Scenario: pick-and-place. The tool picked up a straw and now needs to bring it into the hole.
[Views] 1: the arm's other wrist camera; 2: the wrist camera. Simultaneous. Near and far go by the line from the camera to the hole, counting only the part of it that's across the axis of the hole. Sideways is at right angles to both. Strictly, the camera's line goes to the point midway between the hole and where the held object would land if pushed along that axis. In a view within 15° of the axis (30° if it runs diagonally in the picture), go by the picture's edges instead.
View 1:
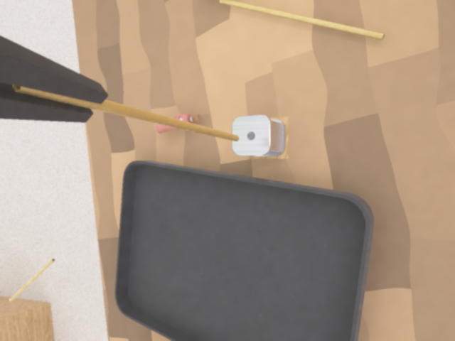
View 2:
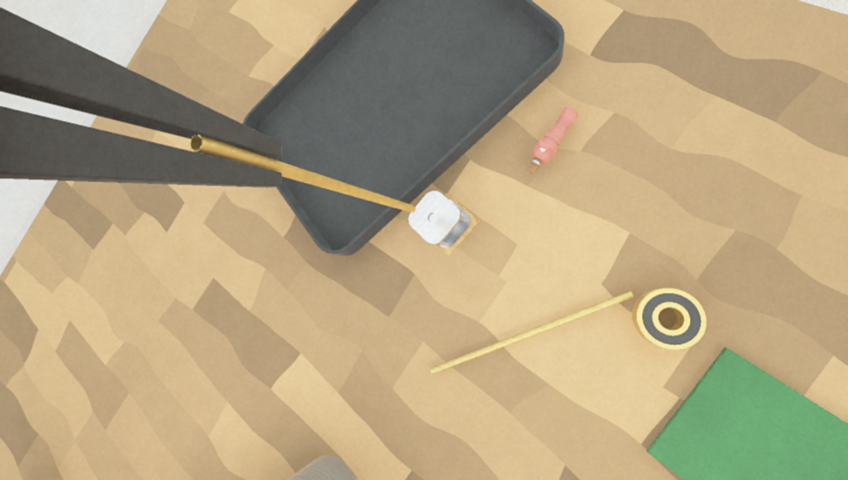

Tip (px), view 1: (236, 138)
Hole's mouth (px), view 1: (251, 135)
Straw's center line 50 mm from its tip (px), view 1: (195, 128)
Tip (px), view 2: (412, 209)
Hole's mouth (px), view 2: (432, 217)
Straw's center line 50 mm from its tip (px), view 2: (373, 197)
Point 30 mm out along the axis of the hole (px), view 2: (415, 209)
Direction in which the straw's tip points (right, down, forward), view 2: [0.34, 0.03, 0.94]
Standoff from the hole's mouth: 26.0 mm
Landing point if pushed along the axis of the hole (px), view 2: (427, 215)
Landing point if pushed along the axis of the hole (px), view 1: (252, 140)

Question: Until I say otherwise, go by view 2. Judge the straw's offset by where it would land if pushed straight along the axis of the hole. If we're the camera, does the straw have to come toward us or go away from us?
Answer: toward us

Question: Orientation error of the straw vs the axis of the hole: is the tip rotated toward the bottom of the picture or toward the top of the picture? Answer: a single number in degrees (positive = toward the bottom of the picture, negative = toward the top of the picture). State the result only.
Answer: -3

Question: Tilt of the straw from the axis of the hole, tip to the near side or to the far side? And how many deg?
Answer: Far side, 2°

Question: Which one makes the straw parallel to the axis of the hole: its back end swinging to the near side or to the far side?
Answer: Far side

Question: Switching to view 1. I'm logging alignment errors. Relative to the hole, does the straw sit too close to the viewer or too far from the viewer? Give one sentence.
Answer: It sits too close to the viewer.

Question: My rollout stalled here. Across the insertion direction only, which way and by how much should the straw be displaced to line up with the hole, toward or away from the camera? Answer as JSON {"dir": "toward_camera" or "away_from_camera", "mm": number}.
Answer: {"dir": "away_from_camera", "mm": 1.9}
